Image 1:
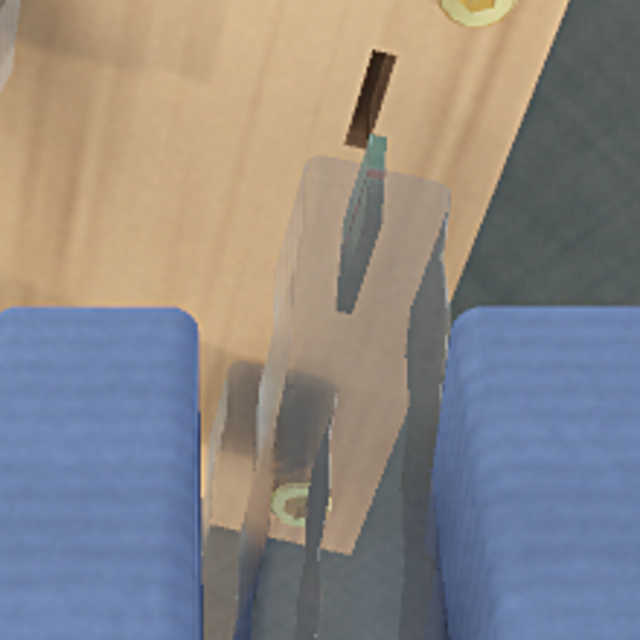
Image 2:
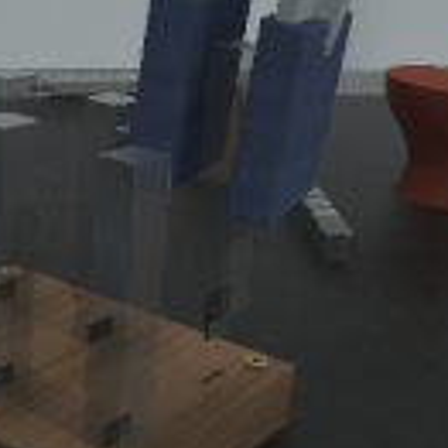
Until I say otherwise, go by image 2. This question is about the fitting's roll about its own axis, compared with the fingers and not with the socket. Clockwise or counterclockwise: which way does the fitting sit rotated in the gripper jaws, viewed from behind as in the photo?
Clockwise
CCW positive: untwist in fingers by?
+12°
